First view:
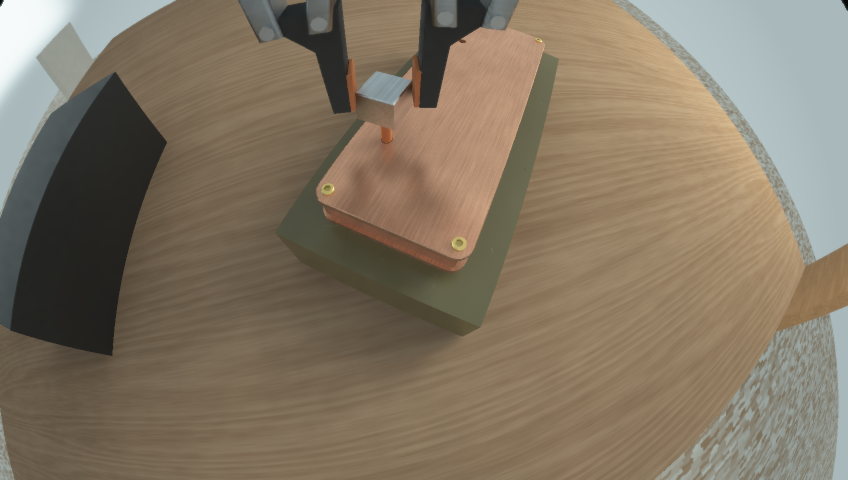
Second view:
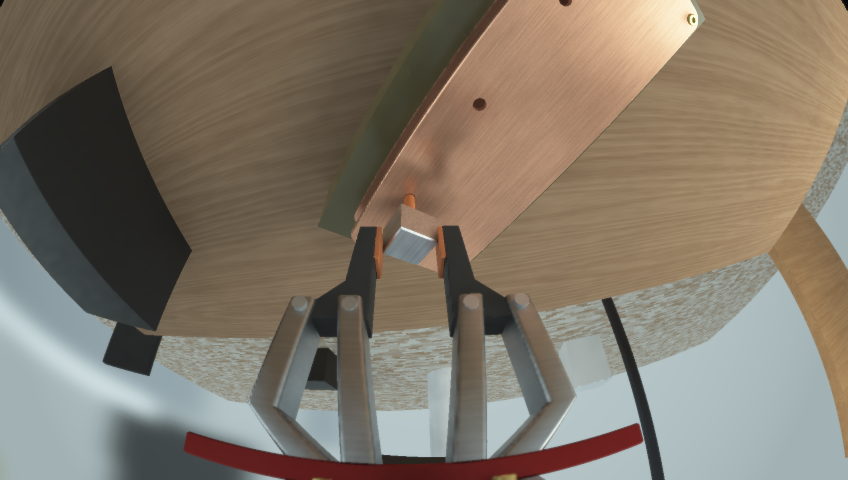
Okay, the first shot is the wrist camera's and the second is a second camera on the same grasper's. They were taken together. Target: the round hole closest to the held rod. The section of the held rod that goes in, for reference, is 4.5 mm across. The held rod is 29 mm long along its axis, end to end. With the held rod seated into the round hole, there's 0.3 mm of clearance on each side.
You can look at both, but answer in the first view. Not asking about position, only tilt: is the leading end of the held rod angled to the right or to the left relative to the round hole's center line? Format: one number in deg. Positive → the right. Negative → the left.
0

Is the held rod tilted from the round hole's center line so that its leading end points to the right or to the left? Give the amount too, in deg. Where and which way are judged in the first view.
0°

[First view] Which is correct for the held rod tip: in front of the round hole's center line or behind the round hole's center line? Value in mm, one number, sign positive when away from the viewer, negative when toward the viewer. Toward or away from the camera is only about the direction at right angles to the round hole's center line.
0
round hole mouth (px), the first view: (386, 139)
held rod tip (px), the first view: (386, 139)
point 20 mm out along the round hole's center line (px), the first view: (385, 103)
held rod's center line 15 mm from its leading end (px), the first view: (385, 113)
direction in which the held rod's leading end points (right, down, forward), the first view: [-0.06, 0.37, 0.93]
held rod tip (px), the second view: (409, 198)
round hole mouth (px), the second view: (409, 198)
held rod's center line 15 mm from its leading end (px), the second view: (409, 222)
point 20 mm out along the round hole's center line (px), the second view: (409, 231)
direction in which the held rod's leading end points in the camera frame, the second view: [-0.04, -0.75, 0.66]
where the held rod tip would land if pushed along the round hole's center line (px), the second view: (409, 198)
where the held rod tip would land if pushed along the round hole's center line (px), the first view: (386, 139)
